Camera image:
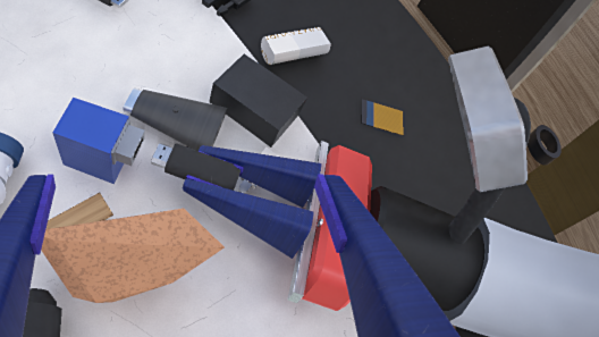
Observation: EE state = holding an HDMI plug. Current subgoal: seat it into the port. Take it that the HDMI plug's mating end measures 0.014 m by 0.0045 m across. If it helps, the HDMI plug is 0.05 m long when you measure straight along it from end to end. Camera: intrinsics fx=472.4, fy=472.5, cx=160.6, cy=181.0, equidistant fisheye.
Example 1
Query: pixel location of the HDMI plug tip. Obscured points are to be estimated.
(155, 152)
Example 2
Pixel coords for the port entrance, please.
(138, 148)
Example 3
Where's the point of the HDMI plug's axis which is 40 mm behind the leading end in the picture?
(220, 176)
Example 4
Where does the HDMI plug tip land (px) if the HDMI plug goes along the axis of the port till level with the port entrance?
(139, 146)
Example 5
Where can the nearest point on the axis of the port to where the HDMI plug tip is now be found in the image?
(154, 154)
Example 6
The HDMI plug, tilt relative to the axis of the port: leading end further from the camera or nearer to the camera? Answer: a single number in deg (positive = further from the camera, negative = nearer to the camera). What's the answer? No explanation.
0
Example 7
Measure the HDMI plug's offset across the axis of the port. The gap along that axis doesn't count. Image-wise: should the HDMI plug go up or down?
Down
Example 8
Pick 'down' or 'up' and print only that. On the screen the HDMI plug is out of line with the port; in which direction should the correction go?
down
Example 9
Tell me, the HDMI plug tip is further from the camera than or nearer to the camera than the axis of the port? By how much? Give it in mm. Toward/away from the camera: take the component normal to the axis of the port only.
Unclear from this view: probably between 7.0 mm nearer and 8.0 mm further. A closer look or another angle would help.
